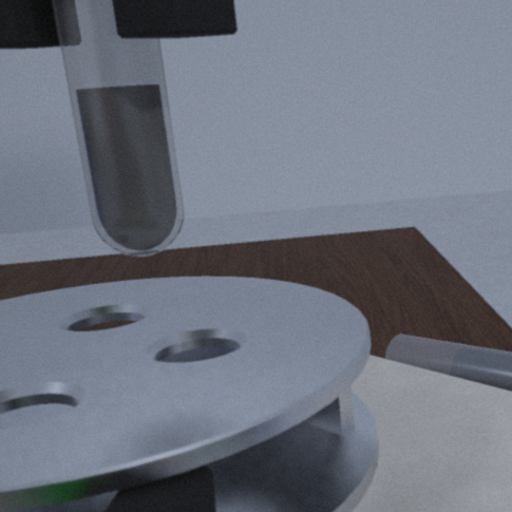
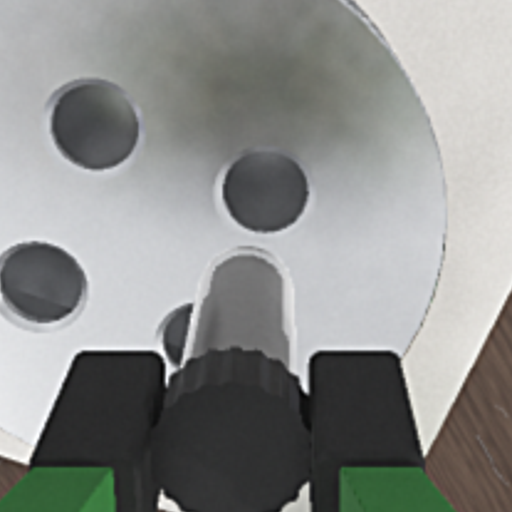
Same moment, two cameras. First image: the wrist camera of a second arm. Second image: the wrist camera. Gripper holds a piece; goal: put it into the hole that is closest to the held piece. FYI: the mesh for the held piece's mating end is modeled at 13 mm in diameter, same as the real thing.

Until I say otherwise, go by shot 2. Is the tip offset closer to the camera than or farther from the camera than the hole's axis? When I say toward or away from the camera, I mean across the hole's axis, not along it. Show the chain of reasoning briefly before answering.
Shot 2: tip at [247, 275], hole at [265, 195]
Shot 1: tip at [145, 254], hole at [196, 344]
Let g be the gap along the axis, d the offset away from shot 2's camera, and s the offset to the right in shot 2
s ≈ -1.7 mm
In shot 2 it looks 11.3 mm out along the axis: 0.32 g + 0.95 d + 0.02 s = 11.3
In shot 1 it looks 14.3 mm out along the axis: 0.95 g - 0.24 d - 0.2 s = 14.3
Solving: g = 16.3 mm, d = 6.4 mm
Final answer: Farther
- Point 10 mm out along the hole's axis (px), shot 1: [188, 284]
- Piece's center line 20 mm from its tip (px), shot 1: [122, 115]
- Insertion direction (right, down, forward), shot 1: [0.05, 0.95, 0.30]
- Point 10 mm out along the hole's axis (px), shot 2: [263, 217]
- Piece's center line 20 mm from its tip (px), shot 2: [241, 342]
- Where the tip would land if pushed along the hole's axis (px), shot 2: [251, 232]
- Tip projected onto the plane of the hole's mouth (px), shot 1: [161, 357]
